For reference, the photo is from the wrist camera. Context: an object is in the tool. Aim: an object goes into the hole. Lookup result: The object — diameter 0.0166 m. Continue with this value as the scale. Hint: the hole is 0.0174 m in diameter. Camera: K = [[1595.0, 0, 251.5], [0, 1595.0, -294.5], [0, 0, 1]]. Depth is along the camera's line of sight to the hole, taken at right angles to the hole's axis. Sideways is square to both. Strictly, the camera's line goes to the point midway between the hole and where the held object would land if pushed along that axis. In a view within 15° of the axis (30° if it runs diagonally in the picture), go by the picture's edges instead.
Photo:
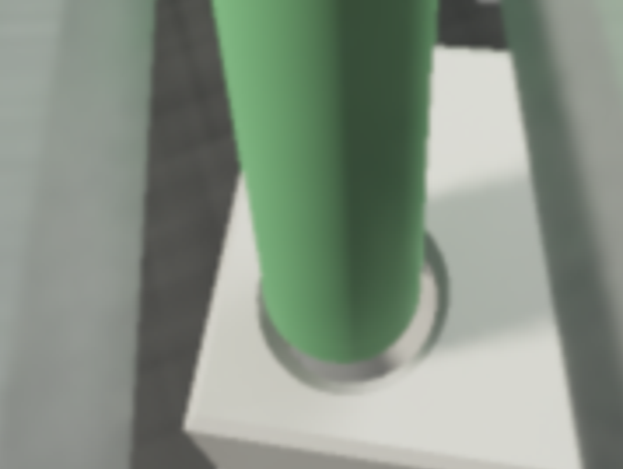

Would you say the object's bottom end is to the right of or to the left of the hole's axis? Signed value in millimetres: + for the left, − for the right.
0
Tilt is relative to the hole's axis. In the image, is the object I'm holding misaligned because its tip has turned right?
No
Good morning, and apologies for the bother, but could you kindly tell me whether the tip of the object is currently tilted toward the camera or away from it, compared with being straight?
Away
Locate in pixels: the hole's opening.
(351, 293)
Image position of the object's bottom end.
(341, 281)
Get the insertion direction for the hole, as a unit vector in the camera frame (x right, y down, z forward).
[0.24, 0.64, 0.73]
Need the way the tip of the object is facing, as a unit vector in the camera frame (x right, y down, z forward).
[0.06, 0.63, 0.78]
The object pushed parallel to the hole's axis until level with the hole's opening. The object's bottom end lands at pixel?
(349, 296)
